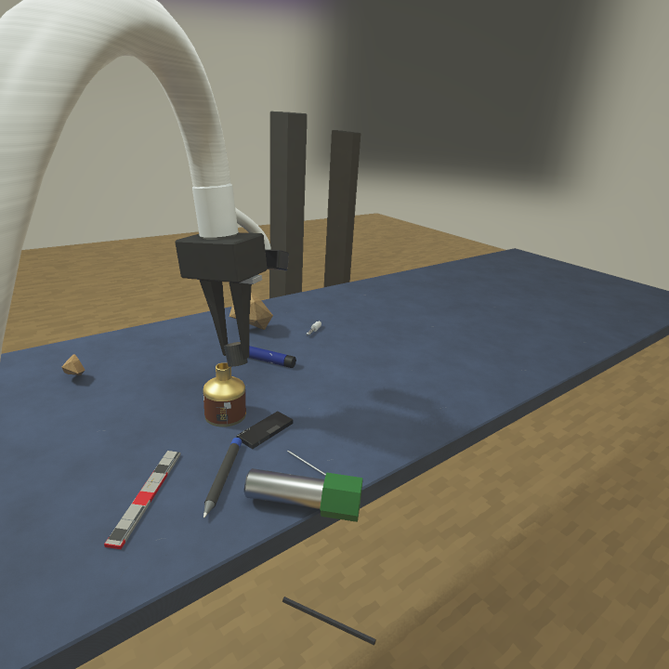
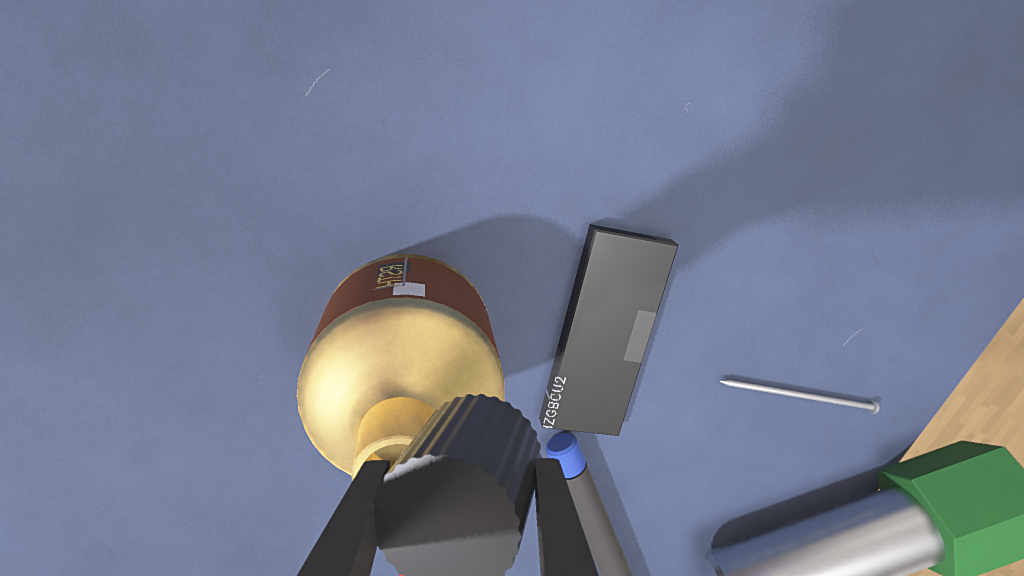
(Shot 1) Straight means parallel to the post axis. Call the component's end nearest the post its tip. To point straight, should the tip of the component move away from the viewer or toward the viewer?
away
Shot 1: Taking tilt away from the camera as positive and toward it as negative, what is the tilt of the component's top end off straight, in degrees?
+18°
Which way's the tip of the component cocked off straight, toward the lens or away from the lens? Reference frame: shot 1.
Toward
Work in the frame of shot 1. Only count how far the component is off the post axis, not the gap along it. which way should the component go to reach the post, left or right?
left
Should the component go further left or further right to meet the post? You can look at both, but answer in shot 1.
left
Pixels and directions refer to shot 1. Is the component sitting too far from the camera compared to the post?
No
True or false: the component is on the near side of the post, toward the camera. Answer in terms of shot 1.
True
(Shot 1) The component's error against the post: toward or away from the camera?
Toward
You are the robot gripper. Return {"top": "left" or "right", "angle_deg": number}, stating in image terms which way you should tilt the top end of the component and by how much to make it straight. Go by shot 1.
{"top": "right", "angle_deg": 9}
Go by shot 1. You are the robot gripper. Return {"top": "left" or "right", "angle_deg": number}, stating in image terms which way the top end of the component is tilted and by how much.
{"top": "left", "angle_deg": 9}
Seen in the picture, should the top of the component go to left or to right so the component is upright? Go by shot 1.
right
